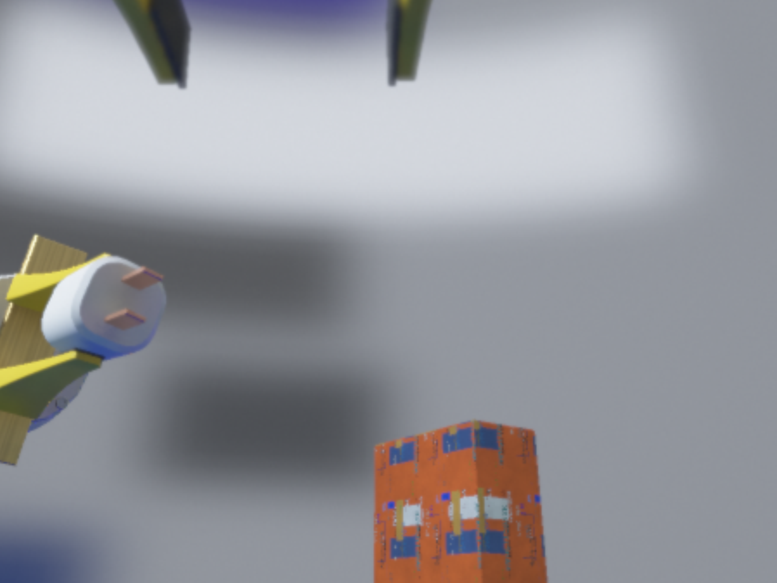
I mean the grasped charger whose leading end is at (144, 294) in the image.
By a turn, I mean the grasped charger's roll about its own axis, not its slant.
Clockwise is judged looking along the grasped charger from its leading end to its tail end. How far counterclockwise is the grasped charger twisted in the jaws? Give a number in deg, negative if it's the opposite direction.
-6

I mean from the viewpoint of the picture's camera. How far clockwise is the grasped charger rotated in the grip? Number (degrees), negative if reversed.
6
